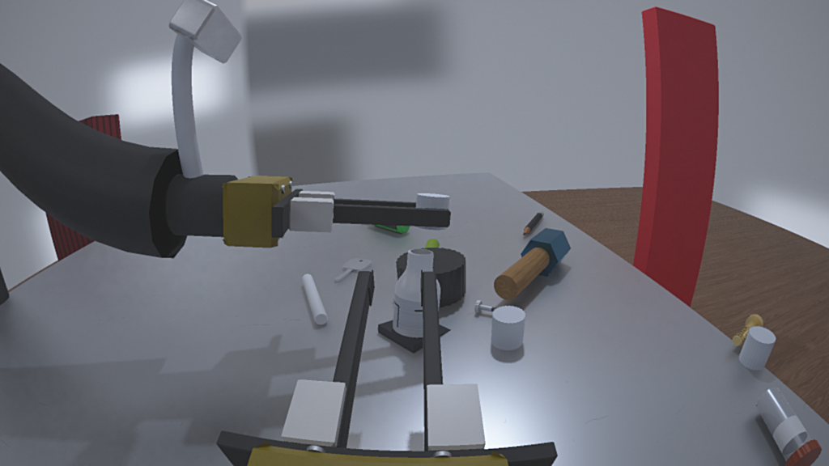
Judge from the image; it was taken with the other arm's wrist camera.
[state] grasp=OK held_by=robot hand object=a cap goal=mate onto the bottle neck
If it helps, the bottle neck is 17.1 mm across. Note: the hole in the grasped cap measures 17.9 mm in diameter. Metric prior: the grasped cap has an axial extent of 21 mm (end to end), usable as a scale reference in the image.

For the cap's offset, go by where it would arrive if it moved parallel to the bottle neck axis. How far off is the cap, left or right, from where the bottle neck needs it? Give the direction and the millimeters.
5.1 mm right
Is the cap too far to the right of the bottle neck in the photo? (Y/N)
Y
